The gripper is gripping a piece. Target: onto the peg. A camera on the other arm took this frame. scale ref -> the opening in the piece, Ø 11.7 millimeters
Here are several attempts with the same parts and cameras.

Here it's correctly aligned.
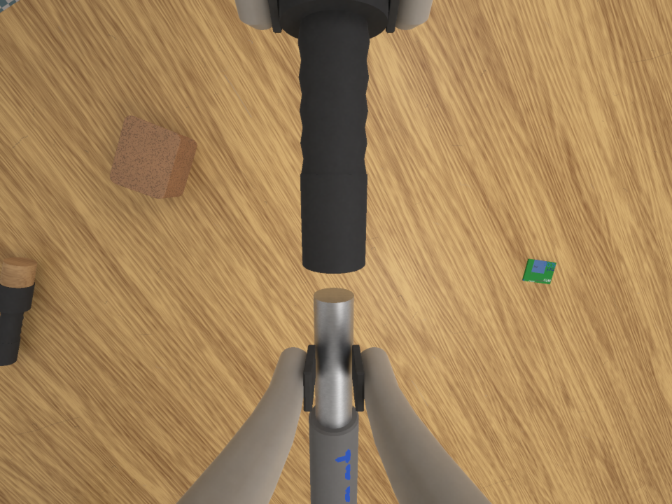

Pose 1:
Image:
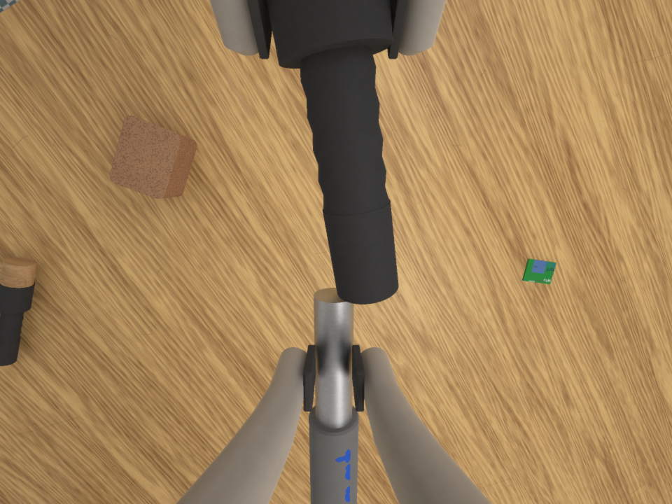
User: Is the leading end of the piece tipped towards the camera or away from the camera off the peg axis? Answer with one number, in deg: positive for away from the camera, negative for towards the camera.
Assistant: 8

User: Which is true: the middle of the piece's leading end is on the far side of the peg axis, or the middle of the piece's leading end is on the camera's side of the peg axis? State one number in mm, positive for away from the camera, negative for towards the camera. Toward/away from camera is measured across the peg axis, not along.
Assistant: 1

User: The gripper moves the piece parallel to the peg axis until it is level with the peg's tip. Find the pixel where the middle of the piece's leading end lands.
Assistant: [367, 294]

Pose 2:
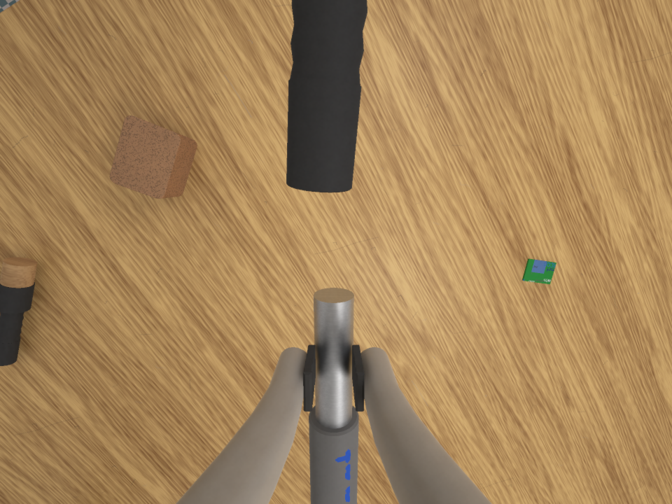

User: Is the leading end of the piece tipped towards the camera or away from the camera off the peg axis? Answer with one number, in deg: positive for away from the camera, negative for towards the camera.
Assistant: 7

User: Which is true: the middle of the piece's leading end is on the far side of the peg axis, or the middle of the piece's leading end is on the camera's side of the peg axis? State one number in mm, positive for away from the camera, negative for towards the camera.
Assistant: 2

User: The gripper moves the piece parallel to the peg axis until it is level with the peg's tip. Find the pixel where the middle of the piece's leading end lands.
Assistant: [320, 292]
